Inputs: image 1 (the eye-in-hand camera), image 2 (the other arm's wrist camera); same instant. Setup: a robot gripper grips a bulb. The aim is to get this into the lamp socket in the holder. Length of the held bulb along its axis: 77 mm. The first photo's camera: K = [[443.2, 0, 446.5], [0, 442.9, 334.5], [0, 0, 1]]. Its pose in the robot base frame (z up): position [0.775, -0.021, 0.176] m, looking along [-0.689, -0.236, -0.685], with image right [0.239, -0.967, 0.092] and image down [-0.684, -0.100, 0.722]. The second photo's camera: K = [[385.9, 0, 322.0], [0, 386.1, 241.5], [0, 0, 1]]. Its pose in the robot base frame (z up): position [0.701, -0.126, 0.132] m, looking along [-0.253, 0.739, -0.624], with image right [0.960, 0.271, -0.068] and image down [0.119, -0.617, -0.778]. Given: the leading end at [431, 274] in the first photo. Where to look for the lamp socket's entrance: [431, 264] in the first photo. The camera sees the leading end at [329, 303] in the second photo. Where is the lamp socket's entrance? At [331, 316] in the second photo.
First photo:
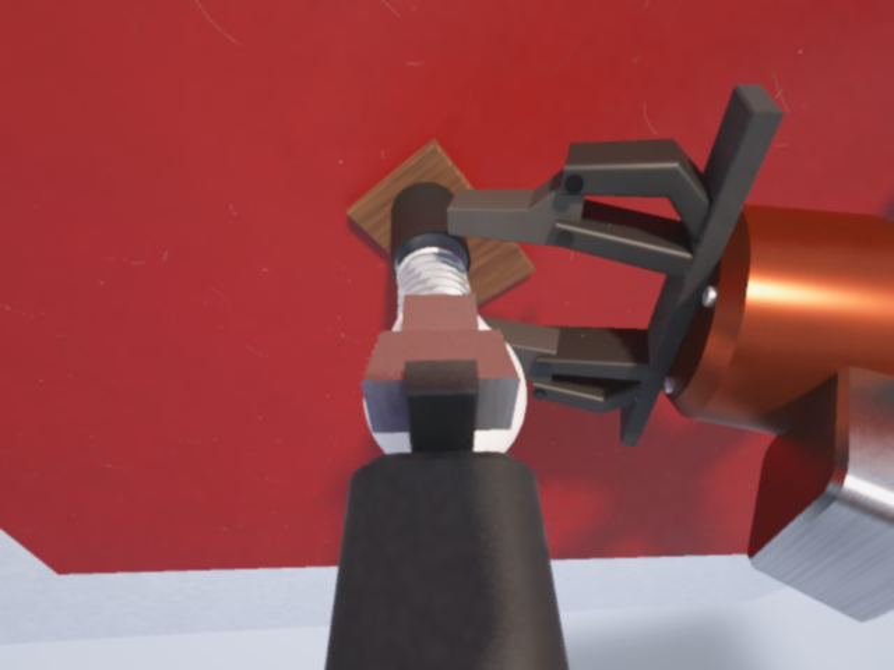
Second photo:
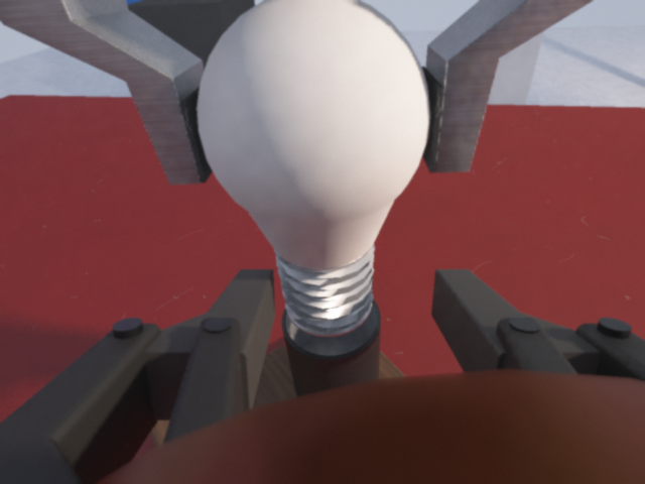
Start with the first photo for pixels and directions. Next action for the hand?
It's lined up and straight, so guide it straight in.
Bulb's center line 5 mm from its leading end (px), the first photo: [432, 283]
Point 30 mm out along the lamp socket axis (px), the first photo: [437, 320]
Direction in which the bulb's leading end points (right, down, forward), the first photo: [-0.09, -0.72, 0.69]
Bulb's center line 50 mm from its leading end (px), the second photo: [316, 144]
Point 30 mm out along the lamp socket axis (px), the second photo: [324, 238]
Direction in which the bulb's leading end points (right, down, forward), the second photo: [0.07, 0.78, 0.62]
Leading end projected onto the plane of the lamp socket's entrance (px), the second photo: [330, 316]
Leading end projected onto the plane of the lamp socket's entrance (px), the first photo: [430, 265]
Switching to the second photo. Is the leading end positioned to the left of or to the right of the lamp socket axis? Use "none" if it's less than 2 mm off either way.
none
